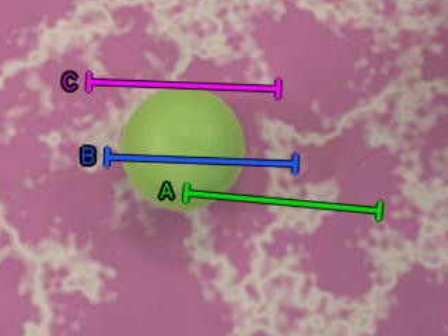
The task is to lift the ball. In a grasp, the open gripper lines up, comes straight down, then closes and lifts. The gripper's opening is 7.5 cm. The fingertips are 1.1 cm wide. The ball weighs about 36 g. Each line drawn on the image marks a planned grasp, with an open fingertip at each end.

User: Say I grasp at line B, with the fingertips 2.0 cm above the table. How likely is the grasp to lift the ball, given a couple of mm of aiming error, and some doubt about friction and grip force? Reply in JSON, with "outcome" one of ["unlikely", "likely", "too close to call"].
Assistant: {"outcome": "likely"}
